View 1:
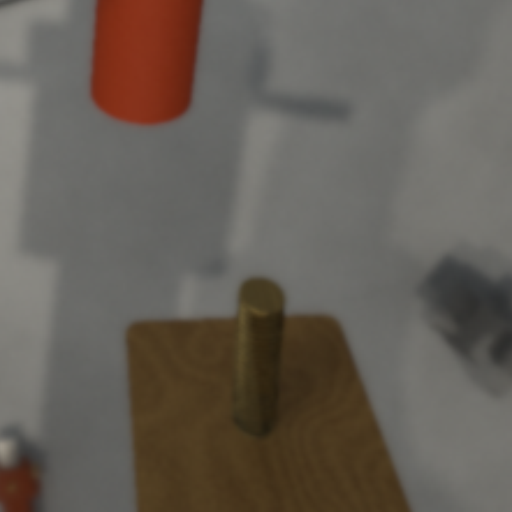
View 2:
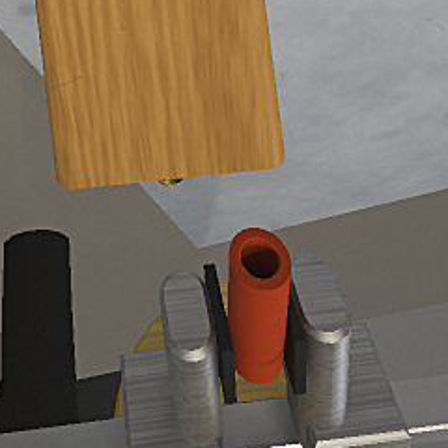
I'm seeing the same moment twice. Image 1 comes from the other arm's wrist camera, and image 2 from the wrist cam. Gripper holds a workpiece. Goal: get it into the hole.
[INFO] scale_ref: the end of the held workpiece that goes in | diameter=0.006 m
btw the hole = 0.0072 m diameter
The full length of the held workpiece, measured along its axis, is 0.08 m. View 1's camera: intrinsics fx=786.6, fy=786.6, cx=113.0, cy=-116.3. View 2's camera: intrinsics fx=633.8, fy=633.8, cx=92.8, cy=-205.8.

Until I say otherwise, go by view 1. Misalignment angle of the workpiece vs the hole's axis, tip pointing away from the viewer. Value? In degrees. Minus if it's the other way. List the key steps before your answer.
Tip at (261, 293)
30 mm back along its center line: (250, 468)
If it were straight, that would be at (233, 462)
The difference has a component of 2.5 px toward the viewer
At about 7.35 px/mm, that's 2.5 / 7.35 = 0.3 mm
Its back end leans asin(0.3 / 30) = 1° that way, so its tip points away from the viewer
Answer: 1
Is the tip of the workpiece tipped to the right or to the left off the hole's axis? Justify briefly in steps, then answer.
Tip at (261, 293)
30 mm back along its center line: (250, 468)
If it were straight, that would be at (233, 462)
The difference has a component of 17.7 px to the right
At about 7.61 px/mm, that's 17.7 / 7.61 = 2.3 mm
Its back end leans asin(2.3 / 30) = 4° that way, so its tip points to the left
Answer: Left
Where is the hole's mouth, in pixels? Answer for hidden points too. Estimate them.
(140, 93)
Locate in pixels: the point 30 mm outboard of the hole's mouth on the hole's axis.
(121, 296)
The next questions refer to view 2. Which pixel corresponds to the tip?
(169, 170)
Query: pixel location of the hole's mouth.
(259, 257)
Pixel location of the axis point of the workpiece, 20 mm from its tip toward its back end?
(159, 87)
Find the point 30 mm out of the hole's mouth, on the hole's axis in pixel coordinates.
(266, 145)
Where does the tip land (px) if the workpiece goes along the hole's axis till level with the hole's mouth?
(172, 271)
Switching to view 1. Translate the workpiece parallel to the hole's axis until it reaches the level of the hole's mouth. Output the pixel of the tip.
(293, 107)
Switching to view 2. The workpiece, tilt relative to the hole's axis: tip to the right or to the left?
Right
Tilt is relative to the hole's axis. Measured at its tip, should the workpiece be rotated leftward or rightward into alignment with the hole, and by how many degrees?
Leftward, 4°
